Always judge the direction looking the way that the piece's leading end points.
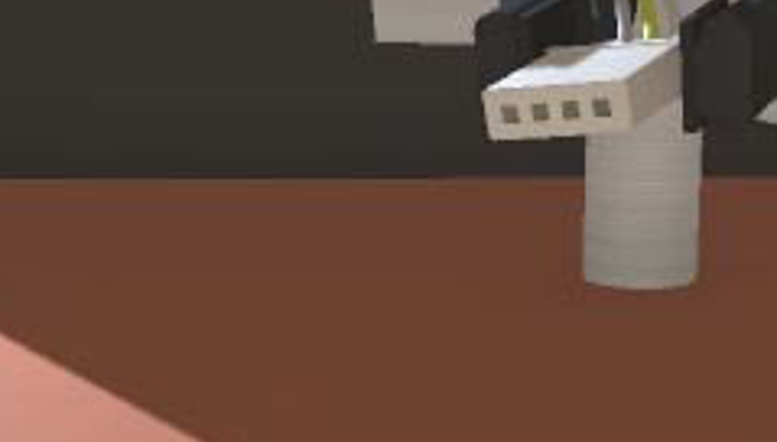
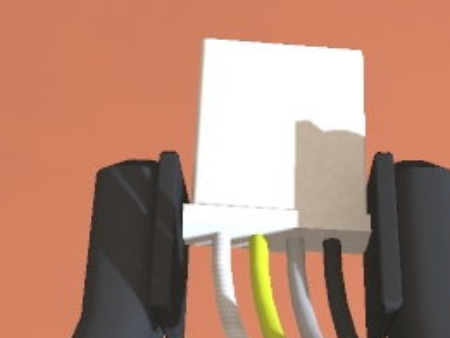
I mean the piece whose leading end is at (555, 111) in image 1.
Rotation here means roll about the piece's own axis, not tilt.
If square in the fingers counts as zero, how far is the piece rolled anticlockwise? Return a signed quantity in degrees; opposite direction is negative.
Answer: -6
